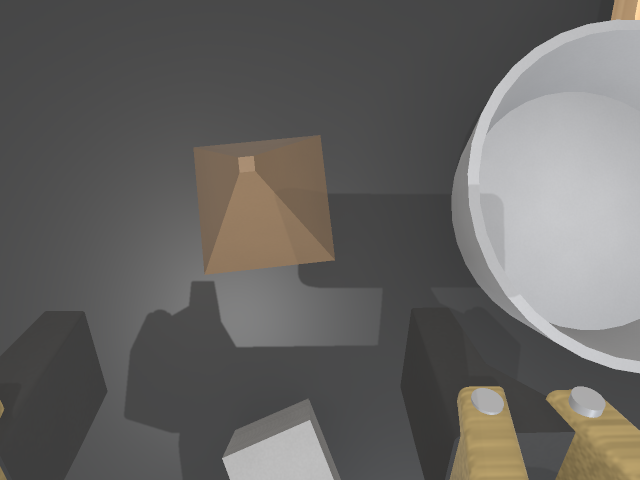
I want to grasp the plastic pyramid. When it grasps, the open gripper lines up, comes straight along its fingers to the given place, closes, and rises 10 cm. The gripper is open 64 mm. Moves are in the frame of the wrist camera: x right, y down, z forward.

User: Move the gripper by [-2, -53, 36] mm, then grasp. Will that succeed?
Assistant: Yes
